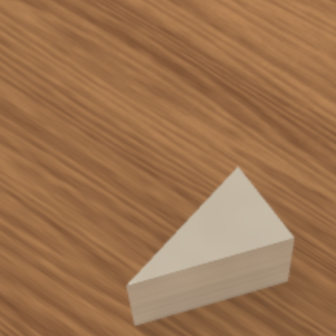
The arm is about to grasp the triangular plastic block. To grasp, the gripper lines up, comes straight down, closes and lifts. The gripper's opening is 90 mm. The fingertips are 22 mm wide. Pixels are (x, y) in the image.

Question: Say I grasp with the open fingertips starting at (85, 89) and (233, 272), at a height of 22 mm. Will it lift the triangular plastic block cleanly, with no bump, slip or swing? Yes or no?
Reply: No
